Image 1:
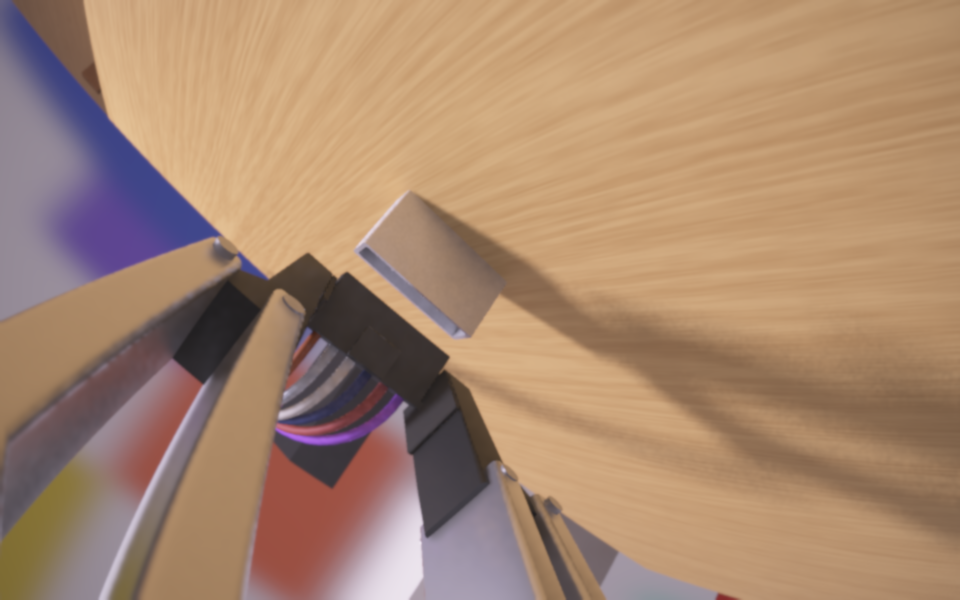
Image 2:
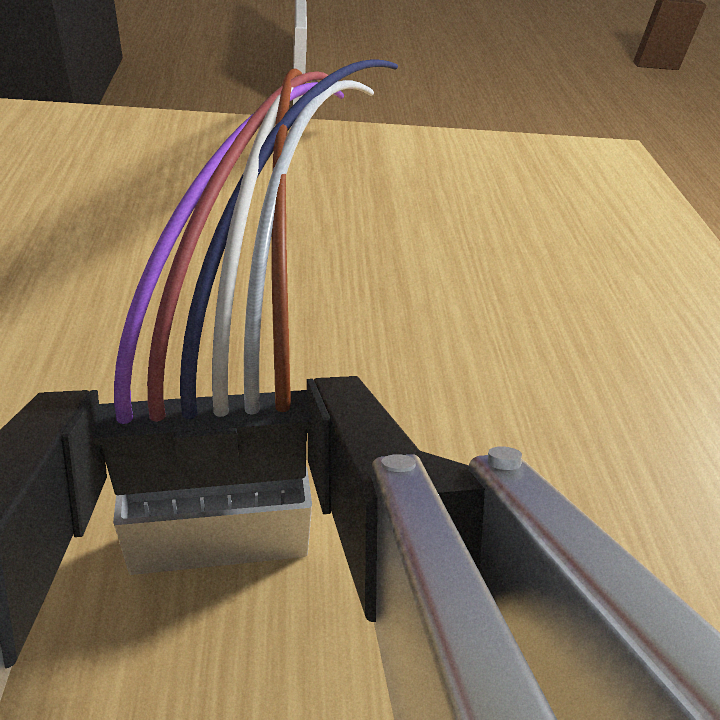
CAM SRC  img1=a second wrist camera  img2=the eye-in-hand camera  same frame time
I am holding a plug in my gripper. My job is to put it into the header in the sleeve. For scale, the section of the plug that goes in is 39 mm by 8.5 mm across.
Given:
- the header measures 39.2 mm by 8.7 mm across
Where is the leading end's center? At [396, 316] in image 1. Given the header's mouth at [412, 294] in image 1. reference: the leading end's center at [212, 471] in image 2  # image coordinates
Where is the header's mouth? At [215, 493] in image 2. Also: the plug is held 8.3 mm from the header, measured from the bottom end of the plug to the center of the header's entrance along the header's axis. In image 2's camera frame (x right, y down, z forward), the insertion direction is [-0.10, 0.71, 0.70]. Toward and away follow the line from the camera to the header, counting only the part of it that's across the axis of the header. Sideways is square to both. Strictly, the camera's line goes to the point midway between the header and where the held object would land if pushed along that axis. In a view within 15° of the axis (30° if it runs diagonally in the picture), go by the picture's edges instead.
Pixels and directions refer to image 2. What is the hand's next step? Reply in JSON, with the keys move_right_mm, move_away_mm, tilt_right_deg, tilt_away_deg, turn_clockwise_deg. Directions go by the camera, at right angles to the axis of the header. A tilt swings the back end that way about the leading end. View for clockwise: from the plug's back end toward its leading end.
{"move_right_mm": 0.1, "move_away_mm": 0.0, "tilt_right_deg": 1, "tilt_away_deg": -4, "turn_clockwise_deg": 0}
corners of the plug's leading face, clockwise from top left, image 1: [340, 274], [347, 270], [451, 357], [439, 356]
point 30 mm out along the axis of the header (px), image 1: [351, 376]
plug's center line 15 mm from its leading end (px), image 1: [365, 358]
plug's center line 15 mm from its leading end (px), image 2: [206, 422]
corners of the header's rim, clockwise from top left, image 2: [124, 484], [301, 470], [305, 502], [120, 519]
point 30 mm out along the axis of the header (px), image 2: [206, 403]
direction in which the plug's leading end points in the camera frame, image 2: [-0.07, 0.75, 0.65]
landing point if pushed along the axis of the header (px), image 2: [214, 493]
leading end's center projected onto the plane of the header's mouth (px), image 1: [412, 294]
